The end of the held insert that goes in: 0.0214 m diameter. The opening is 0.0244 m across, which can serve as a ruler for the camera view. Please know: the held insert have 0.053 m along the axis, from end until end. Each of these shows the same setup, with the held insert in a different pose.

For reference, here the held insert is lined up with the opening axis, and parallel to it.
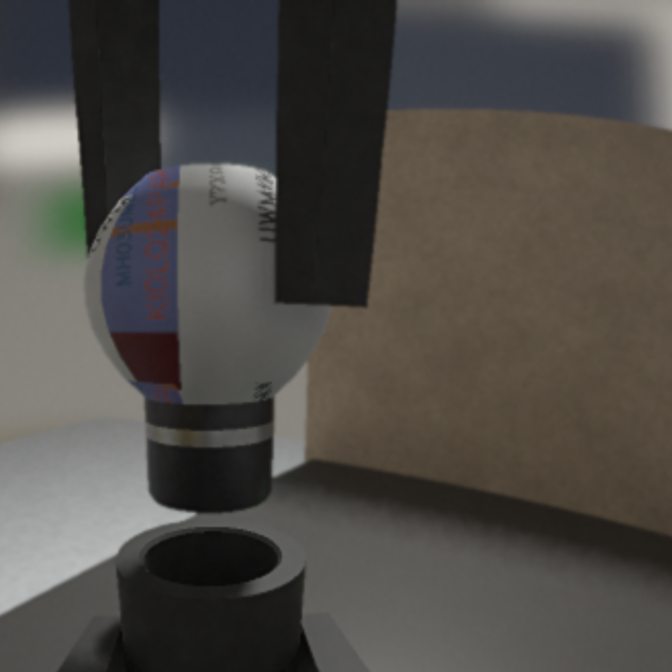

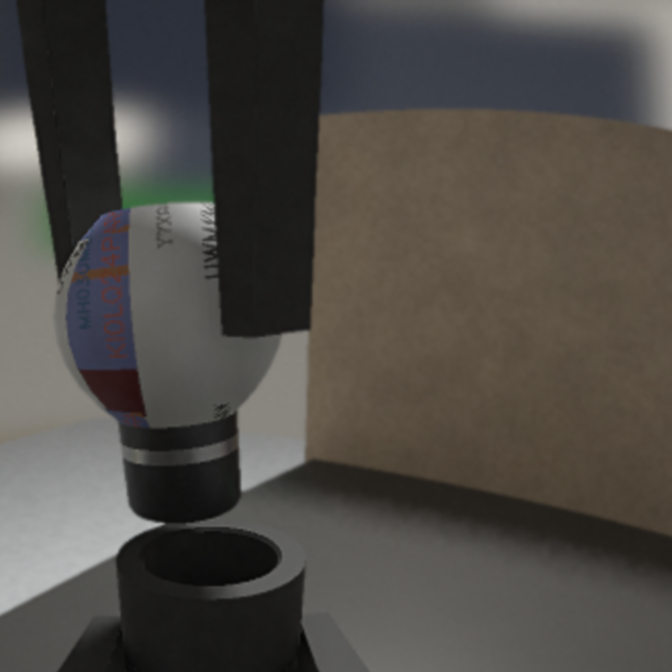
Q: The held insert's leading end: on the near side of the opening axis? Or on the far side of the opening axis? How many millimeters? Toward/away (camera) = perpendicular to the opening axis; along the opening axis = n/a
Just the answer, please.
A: Far side, 8.4 mm
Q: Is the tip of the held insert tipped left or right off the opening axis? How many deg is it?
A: Right, 3 degrees
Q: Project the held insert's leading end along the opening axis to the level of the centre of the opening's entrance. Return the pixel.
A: [186, 535]
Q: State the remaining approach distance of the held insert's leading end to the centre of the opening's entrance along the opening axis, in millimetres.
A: 7.0 mm

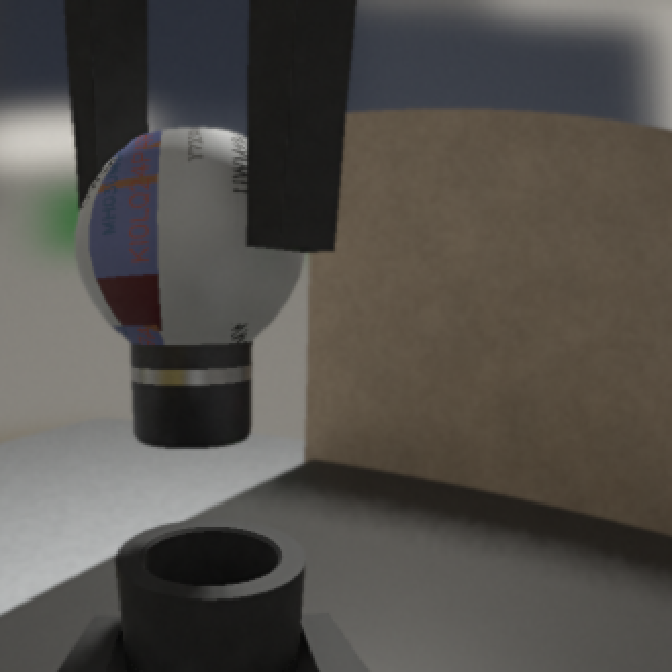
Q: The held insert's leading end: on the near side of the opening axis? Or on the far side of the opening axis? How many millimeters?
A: Far side, 8.3 mm
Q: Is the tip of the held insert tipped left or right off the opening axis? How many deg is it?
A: 0 degrees
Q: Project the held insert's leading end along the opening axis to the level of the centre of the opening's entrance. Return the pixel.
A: [194, 535]
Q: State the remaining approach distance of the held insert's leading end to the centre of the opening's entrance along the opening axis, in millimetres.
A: 19.7 mm

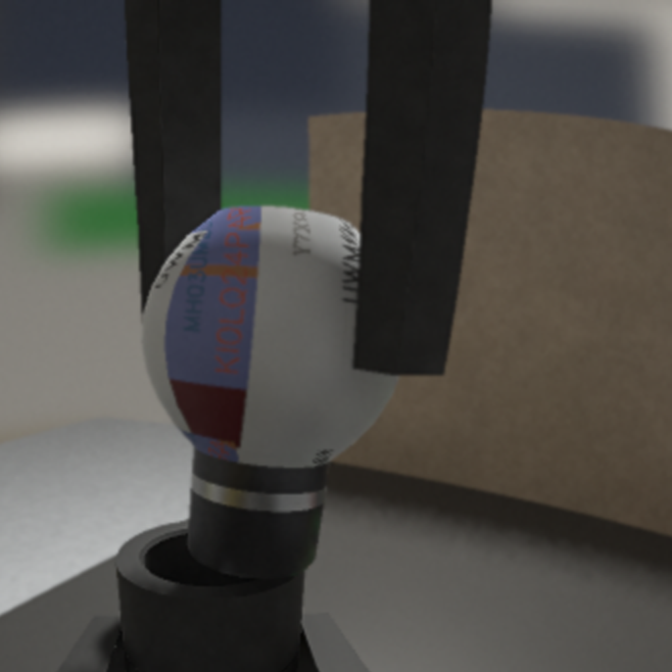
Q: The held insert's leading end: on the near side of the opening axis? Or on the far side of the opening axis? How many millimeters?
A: Near side, 7.9 mm
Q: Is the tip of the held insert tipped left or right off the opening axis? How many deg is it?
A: Left, 5 degrees
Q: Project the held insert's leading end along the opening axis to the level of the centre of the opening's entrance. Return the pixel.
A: [250, 573]
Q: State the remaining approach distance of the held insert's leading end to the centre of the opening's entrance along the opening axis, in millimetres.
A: 3.8 mm

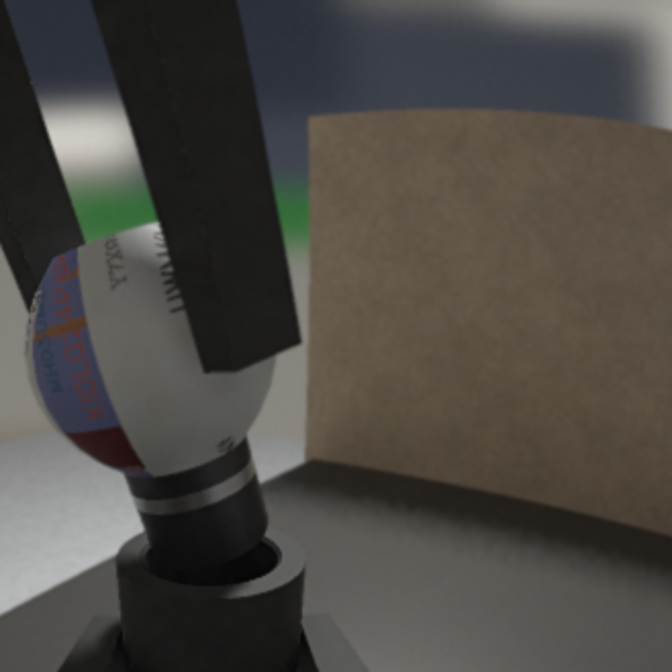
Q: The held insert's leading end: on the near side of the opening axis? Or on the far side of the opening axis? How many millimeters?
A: Near side, 0.4 mm
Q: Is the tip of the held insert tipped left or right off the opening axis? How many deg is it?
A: Right, 15 degrees
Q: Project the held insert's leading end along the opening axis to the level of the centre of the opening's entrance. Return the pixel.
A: [211, 554]
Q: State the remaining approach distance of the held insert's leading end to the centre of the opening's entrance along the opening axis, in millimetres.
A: 3.3 mm

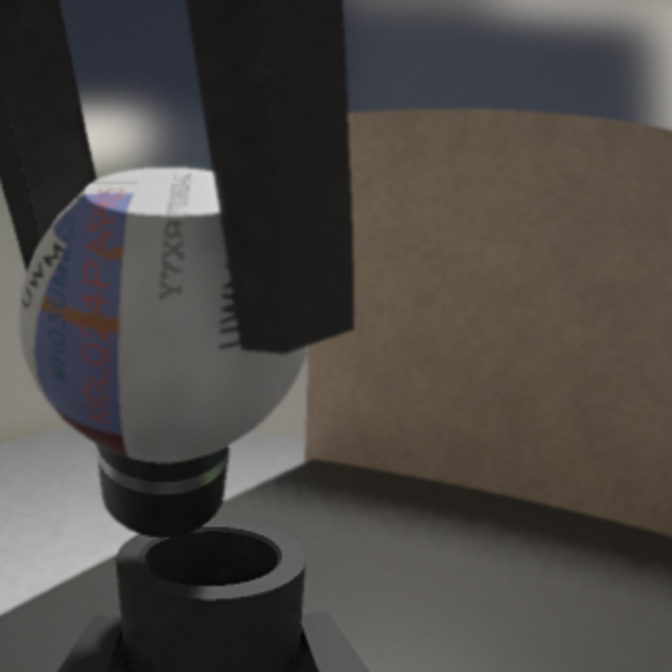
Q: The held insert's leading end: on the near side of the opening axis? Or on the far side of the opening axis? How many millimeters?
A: Far side, 1.1 mm
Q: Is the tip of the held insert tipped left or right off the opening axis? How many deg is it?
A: Left, 3 degrees
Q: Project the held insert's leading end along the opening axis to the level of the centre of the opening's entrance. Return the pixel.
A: [165, 552]
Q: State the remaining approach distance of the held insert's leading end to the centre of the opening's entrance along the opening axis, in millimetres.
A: 11.3 mm
